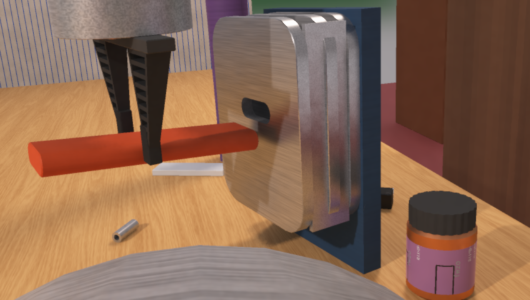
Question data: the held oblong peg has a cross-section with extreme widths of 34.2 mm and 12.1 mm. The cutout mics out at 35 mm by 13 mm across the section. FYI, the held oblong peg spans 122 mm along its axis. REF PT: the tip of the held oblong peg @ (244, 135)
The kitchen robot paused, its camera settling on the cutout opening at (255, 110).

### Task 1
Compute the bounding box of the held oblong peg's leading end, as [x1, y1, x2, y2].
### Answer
[231, 123, 258, 148]
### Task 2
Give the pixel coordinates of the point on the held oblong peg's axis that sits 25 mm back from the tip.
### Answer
(208, 139)
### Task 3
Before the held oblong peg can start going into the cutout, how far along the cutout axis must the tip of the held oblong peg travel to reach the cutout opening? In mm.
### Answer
7.0 mm
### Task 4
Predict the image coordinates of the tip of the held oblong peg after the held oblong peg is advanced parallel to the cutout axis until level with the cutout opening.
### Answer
(254, 133)
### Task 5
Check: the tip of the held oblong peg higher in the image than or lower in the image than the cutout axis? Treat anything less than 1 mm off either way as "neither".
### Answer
Lower
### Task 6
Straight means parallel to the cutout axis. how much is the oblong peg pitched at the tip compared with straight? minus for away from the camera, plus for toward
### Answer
-3°
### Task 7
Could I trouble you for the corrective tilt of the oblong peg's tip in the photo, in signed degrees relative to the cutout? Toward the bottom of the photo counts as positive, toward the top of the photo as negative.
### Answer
-5°
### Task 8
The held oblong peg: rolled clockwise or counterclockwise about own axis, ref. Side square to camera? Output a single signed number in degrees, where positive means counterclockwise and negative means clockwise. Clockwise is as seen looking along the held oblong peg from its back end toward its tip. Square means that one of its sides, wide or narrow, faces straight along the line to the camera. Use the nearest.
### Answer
-16
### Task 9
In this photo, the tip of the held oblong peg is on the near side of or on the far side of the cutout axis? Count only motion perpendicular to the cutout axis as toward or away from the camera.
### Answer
Far side
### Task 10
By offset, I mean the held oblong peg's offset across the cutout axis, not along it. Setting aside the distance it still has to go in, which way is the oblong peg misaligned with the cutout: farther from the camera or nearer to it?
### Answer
Farther
